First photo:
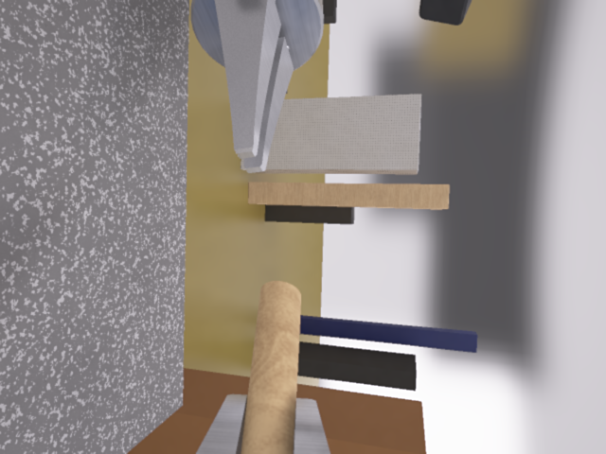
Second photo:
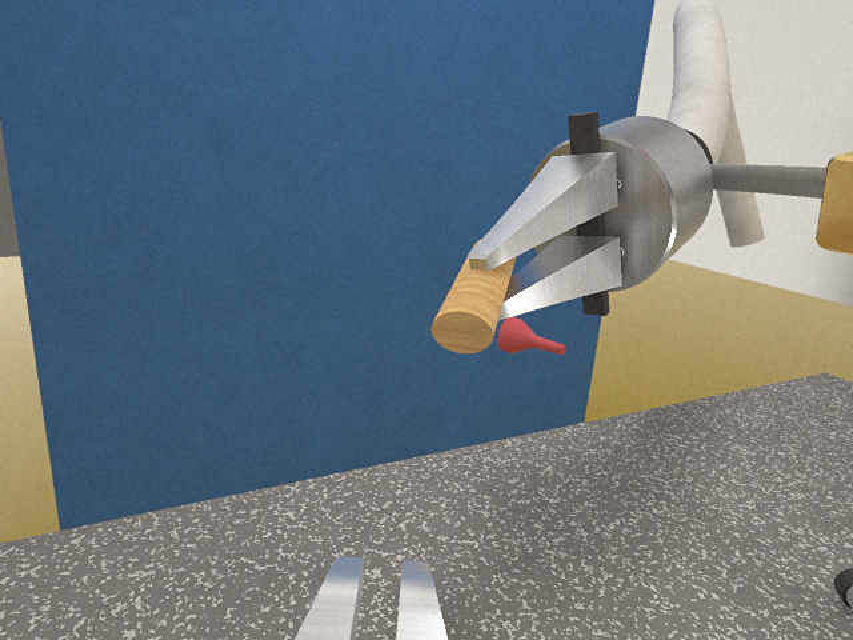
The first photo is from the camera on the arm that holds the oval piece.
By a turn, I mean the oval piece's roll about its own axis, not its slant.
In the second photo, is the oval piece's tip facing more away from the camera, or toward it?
toward
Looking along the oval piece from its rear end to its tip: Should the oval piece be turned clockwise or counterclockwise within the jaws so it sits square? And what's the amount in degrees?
12° clockwise
